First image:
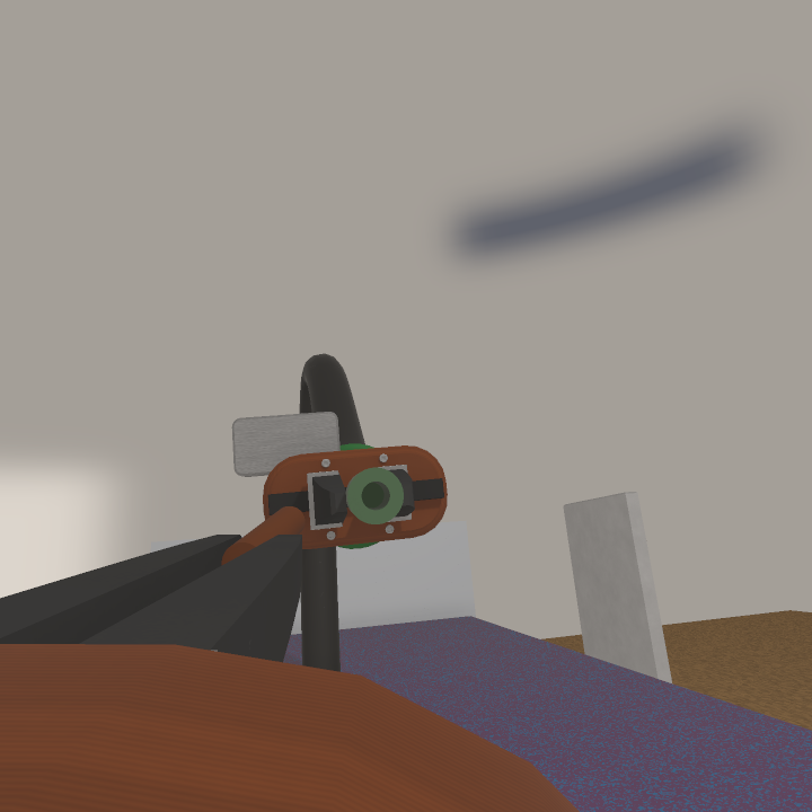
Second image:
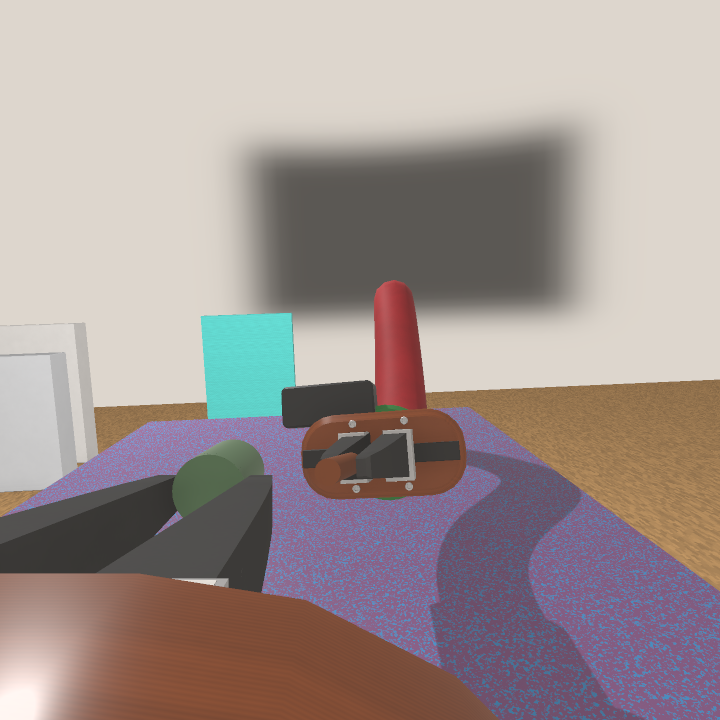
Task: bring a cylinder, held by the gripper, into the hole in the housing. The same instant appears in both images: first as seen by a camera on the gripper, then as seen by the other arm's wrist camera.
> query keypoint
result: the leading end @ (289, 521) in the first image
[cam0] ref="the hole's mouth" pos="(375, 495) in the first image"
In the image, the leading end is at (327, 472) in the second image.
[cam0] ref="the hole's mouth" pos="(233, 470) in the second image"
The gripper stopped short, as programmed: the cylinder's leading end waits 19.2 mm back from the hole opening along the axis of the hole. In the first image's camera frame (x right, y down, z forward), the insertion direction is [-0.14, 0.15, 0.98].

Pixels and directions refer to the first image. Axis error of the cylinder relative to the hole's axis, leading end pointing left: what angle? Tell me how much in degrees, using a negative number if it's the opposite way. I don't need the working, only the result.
-9.3
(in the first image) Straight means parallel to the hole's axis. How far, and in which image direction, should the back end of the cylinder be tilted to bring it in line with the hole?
9.3° to the right
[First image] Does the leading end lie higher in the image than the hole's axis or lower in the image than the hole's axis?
Lower
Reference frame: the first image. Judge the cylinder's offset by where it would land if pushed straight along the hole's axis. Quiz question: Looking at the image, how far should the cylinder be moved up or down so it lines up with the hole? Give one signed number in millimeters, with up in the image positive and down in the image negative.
+8 mm
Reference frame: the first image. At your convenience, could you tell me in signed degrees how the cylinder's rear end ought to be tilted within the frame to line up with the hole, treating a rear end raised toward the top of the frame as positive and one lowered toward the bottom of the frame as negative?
+8.9°
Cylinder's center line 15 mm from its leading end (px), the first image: (276, 533)
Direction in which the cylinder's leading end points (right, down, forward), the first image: [0.03, 0.00, 1.00]
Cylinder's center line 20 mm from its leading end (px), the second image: (339, 467)
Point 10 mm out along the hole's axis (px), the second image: (241, 463)
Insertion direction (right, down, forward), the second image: [0.00, 0.00, -1.00]
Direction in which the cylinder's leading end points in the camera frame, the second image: [-0.18, -0.14, -0.97]
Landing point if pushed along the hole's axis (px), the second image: (323, 486)
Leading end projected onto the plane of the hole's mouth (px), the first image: (293, 518)
